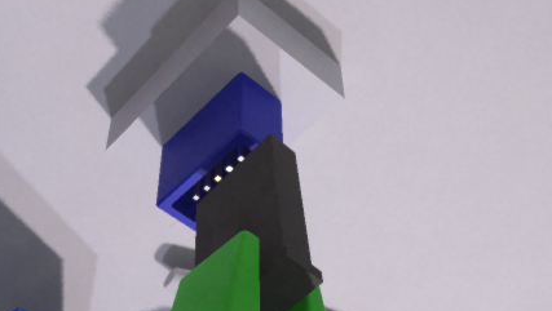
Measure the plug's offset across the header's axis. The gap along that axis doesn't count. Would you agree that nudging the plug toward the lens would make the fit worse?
Yes

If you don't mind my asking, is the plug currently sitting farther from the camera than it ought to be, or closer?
closer

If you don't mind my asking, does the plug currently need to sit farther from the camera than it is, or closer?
farther

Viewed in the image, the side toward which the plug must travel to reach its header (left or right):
Left

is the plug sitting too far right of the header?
yes

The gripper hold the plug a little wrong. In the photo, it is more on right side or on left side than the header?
Right side

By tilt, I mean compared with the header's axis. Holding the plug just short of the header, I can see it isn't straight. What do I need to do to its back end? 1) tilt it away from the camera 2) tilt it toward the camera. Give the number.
1

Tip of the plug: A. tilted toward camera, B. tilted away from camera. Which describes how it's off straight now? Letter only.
B
